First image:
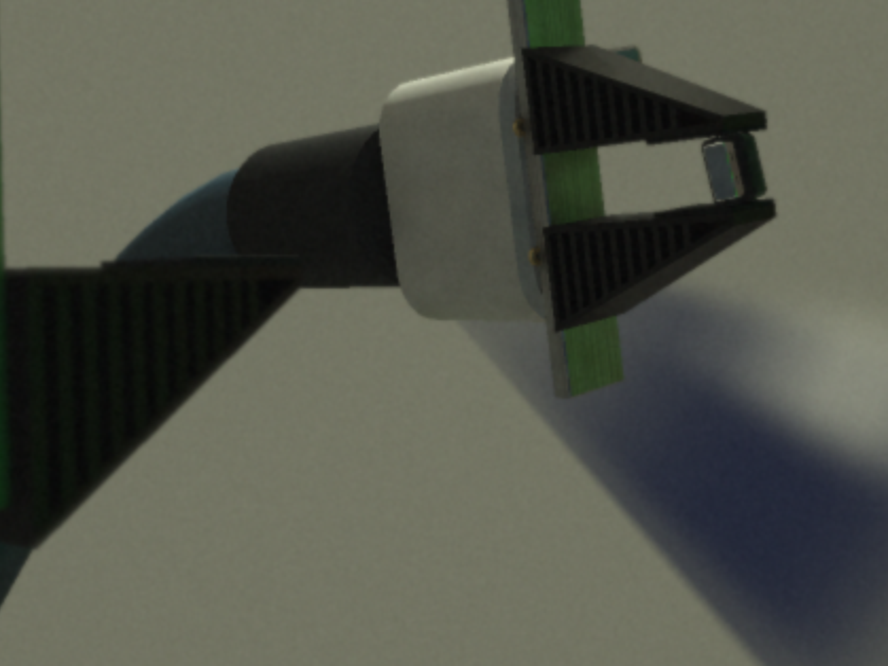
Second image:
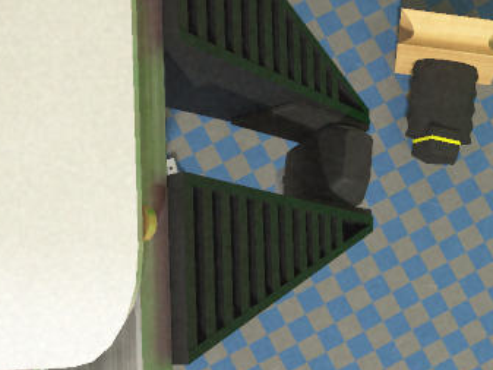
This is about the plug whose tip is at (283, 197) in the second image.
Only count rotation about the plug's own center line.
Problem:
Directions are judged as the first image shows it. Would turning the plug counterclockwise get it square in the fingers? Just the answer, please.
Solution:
No
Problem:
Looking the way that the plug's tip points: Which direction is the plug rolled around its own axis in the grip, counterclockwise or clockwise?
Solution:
Clockwise
